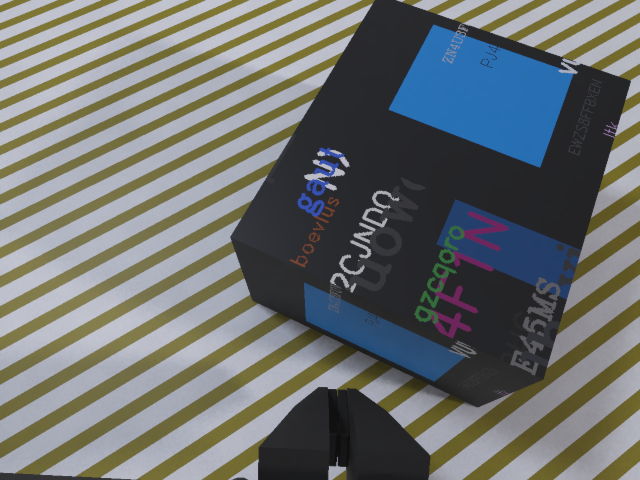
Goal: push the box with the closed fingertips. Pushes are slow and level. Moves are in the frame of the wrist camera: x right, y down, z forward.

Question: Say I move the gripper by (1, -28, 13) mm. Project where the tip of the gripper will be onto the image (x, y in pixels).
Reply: (337, 292)

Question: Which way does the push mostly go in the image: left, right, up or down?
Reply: up

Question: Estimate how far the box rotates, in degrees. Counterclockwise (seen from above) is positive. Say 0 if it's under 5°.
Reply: -7
